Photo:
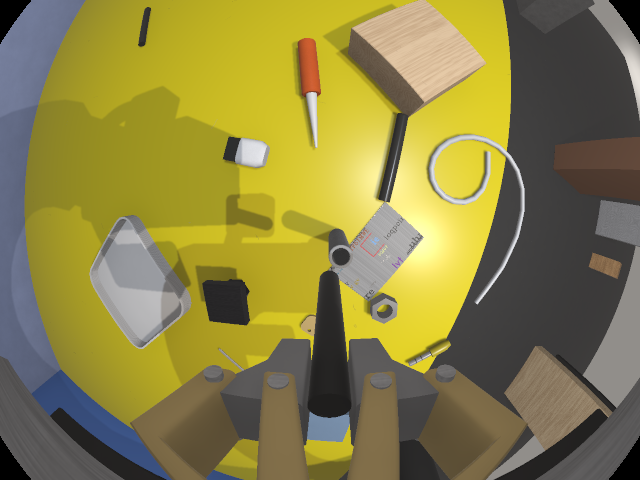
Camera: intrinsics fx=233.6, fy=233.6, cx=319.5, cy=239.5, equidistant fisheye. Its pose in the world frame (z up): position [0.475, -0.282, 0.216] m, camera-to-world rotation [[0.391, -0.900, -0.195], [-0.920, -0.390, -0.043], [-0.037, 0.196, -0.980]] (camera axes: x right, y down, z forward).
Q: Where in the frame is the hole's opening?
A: (340, 256)

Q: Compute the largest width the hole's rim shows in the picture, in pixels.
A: 18 px

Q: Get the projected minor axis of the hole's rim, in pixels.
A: 17 px

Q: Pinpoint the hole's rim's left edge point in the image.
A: (331, 257)

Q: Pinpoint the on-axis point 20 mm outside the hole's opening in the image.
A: (342, 266)

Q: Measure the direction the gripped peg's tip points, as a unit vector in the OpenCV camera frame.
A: [0.03, -0.23, 0.97]

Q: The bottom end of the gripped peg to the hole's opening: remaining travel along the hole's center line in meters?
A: 0.0205 m

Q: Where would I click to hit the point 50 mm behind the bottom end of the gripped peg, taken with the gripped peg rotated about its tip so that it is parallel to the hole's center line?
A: (329, 327)

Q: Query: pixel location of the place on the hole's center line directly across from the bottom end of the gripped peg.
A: (342, 266)

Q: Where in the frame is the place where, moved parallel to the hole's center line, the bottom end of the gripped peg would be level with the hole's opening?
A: (329, 268)

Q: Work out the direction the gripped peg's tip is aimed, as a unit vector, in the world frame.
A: [0.03, 0.02, -1.00]

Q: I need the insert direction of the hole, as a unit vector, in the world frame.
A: [0.00, 0.00, -1.00]

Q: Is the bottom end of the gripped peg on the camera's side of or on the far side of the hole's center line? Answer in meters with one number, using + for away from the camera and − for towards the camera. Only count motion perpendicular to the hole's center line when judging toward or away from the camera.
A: +0.0071

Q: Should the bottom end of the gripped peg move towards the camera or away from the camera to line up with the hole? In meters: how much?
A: Towards, 0.0071 m

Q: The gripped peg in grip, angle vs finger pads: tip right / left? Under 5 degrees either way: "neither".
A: neither

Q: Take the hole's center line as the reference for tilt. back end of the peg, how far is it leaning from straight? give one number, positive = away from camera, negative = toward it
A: +2°

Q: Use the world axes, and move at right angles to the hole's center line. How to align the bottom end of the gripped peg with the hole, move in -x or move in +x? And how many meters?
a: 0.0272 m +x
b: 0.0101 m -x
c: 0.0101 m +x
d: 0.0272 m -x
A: c

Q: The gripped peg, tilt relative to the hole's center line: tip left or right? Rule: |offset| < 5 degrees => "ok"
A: ok

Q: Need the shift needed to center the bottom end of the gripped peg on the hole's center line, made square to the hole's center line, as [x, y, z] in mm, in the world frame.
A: [10.1, -3.8, 0.0]
